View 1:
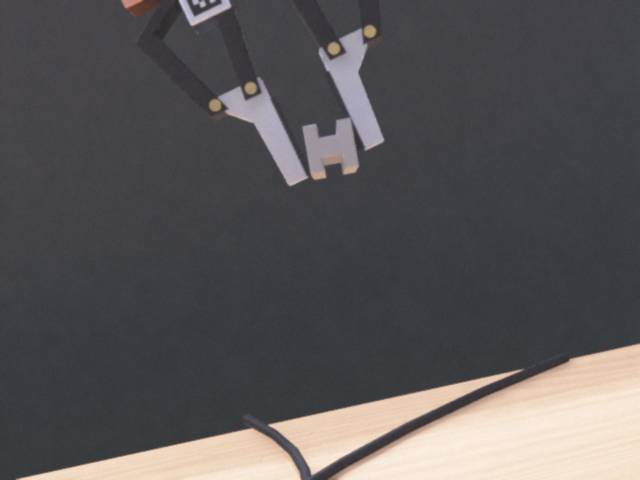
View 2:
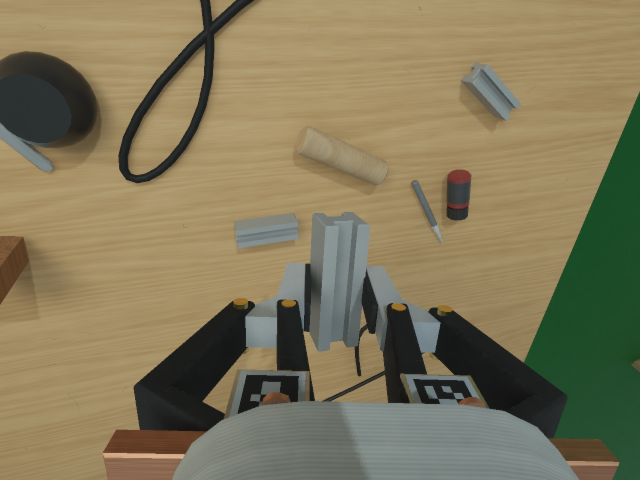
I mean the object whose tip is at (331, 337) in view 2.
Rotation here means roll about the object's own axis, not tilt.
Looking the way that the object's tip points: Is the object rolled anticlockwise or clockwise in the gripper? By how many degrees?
15° anticlockwise

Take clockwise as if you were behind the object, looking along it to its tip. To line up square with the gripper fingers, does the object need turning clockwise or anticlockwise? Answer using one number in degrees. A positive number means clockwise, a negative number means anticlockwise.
15

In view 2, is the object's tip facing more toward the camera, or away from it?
away

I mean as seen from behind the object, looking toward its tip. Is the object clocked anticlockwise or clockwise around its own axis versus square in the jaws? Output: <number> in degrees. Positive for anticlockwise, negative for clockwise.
15
